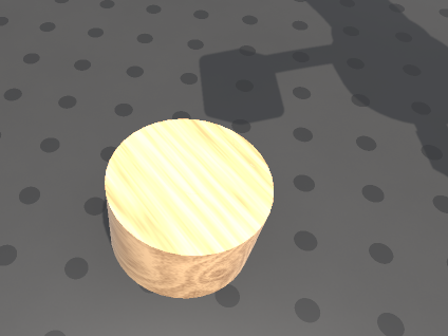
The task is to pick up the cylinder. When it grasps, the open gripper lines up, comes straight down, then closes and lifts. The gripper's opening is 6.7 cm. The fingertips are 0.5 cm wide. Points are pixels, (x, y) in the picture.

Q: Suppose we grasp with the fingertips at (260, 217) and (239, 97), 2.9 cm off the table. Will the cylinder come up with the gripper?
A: No
